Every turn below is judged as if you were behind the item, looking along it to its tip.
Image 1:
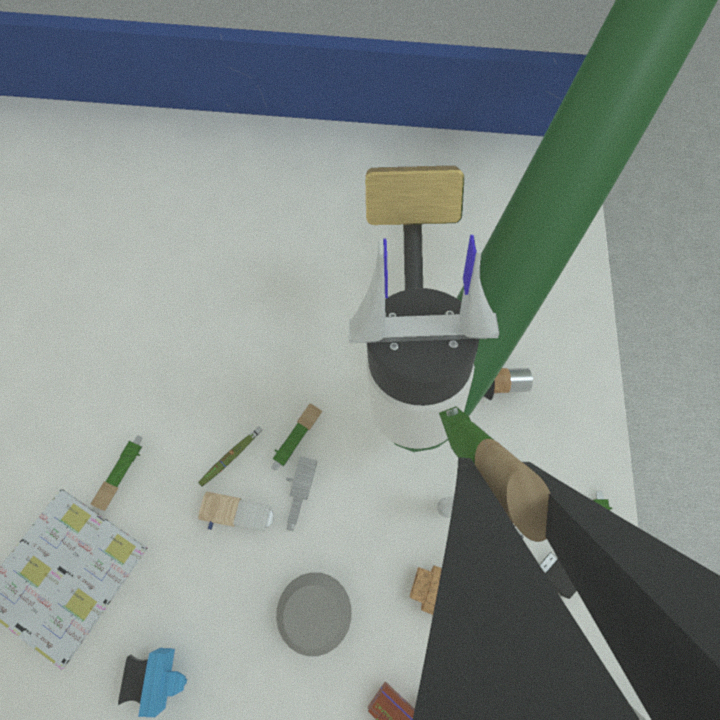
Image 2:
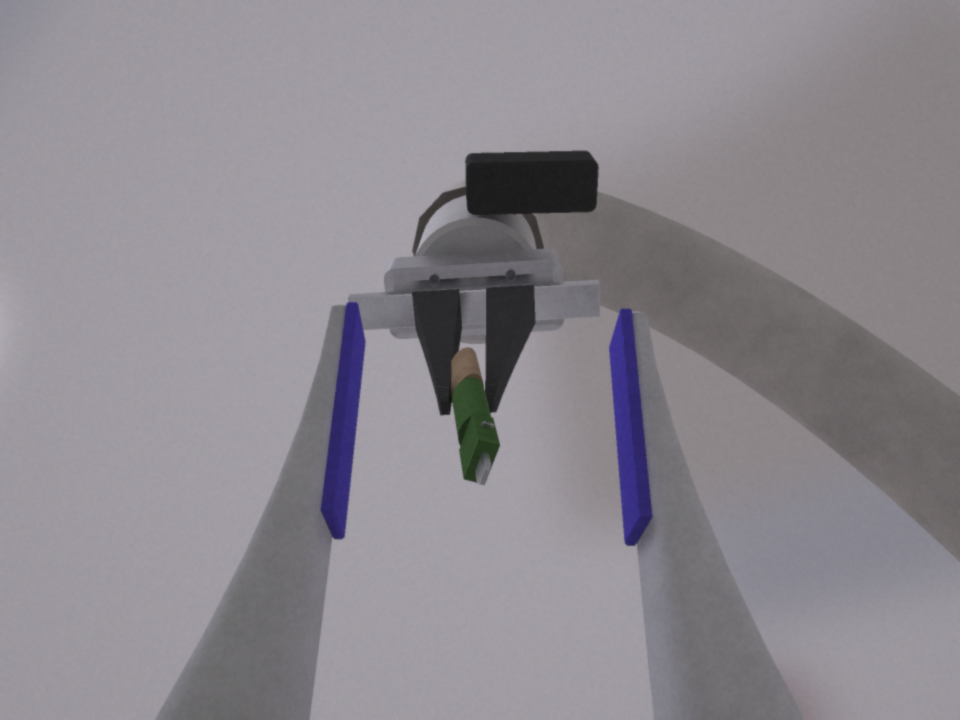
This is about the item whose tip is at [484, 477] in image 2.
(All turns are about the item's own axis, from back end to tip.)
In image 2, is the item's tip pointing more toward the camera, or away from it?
Toward
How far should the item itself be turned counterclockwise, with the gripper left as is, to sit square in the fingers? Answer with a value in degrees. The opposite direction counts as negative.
-22.7
